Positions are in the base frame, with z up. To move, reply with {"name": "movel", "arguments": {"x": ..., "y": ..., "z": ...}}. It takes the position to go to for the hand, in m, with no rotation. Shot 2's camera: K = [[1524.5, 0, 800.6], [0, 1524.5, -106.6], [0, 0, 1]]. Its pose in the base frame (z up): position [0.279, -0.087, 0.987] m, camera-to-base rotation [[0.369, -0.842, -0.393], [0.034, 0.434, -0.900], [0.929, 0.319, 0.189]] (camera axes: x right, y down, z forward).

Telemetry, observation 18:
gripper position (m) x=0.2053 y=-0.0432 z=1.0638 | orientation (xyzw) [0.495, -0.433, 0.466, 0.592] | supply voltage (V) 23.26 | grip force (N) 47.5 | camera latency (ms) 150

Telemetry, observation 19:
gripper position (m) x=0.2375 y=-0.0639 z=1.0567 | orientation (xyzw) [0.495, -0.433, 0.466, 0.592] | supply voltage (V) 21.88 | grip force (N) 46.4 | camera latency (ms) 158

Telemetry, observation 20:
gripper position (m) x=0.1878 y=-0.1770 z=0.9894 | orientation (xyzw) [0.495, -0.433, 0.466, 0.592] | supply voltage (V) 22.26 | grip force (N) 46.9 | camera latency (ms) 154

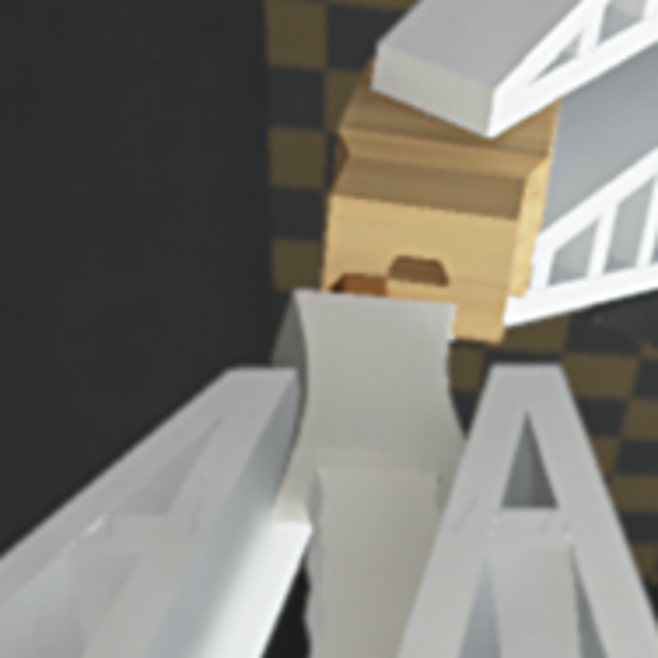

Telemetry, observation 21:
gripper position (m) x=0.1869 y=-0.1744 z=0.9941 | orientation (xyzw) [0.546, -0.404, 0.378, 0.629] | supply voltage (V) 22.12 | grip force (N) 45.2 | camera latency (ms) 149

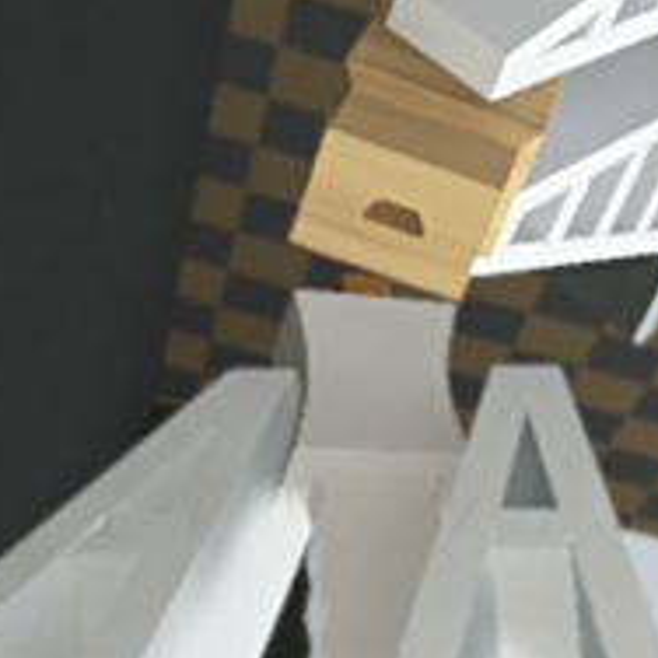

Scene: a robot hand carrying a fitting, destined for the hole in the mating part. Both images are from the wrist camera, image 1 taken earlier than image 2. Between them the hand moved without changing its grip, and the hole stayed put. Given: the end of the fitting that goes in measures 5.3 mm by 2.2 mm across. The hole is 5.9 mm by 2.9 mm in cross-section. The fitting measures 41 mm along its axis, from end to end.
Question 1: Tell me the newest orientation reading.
[0.546, -0.404, 0.378, 0.629]
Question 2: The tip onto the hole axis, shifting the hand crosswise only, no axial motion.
{"name": "movel", "arguments": {"x": 0.1851, "y": -0.1744, "z": 0.9941}}
